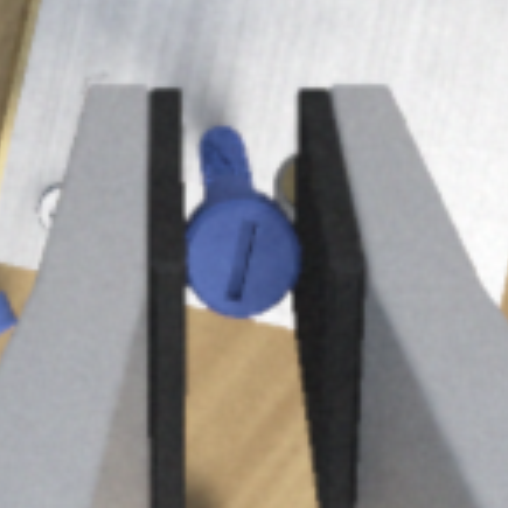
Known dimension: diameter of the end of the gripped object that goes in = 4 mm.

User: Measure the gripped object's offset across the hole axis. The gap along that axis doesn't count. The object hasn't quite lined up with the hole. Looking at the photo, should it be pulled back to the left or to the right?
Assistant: It should be pulled back to the right.

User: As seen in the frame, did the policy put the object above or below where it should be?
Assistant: Above

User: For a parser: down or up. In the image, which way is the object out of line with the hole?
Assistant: up

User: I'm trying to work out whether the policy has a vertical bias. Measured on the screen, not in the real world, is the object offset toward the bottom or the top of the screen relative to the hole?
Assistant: Top

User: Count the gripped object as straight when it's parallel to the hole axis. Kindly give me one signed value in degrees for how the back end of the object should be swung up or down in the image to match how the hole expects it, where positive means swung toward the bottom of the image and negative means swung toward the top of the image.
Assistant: -2°
